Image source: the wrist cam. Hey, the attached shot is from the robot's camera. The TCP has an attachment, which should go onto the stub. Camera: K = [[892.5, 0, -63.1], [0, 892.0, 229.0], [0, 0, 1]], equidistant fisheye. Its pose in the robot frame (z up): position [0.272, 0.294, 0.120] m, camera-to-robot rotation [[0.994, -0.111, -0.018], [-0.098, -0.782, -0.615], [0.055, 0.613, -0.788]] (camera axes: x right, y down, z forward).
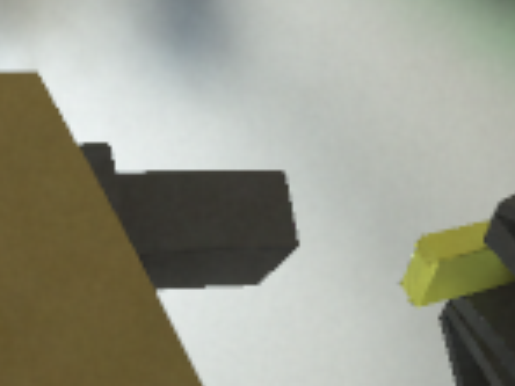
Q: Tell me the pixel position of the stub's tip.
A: (412, 273)
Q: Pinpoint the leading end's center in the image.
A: (272, 229)
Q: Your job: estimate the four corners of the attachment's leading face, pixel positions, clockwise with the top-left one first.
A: (285, 167), (301, 247), (258, 286), (246, 214)
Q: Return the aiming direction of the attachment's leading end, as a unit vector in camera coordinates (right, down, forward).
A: [1.00, -0.03, 0.03]
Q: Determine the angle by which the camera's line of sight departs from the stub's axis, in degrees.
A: 57°
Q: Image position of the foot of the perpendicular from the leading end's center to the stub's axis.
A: (306, 299)
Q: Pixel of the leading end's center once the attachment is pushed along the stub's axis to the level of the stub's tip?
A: (375, 208)
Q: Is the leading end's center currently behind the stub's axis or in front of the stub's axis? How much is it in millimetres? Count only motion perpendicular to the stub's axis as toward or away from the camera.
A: Behind, 4.8 mm
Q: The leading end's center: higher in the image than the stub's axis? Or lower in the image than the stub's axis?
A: Higher
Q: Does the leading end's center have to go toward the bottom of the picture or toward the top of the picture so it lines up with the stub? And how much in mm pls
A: Down, 7.4 mm
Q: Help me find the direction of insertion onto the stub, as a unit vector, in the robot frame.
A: [0.99, 0.00, -0.10]
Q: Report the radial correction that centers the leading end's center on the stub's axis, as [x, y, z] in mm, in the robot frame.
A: [0.9, -1.9, 8.6]
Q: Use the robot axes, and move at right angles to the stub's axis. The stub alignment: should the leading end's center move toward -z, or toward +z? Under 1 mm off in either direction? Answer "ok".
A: +z
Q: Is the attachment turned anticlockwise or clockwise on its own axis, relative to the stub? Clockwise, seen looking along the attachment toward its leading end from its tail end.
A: Clockwise
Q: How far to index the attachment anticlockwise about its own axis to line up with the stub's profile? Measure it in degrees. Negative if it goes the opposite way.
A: 23
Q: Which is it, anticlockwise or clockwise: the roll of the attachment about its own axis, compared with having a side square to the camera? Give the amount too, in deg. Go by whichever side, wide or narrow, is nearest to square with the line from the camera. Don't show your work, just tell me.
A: Anticlockwise, 21°
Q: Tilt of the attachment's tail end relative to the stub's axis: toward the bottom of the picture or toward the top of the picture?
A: Up
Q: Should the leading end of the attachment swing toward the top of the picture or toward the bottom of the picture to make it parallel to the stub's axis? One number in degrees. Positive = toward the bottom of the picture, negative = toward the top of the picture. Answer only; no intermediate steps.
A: -9
